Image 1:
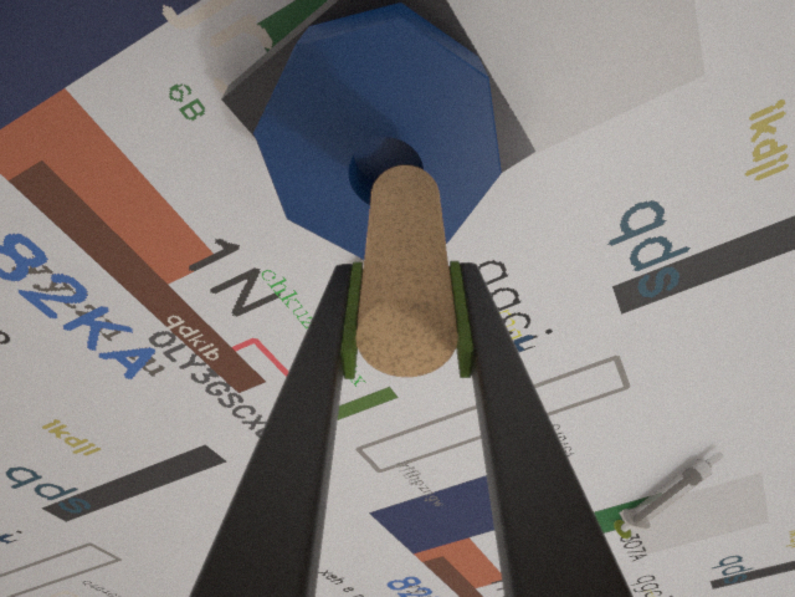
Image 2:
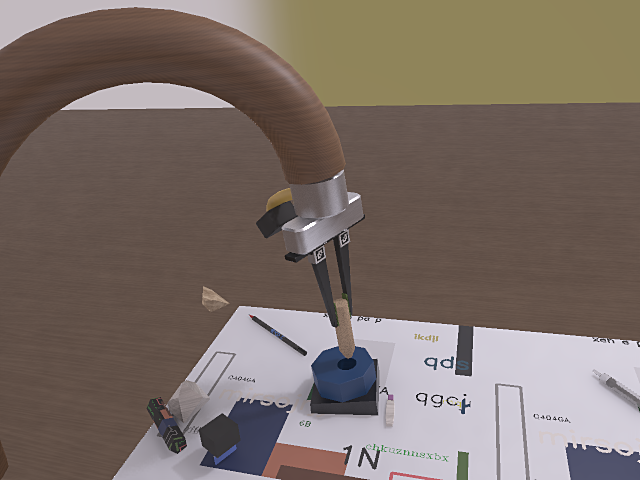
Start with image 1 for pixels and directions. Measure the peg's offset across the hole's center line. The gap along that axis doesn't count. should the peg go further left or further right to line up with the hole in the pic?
further left
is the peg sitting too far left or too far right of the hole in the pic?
too far right
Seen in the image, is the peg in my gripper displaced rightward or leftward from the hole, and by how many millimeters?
Rightward, 6 mm
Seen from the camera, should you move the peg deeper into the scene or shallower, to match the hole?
Deeper
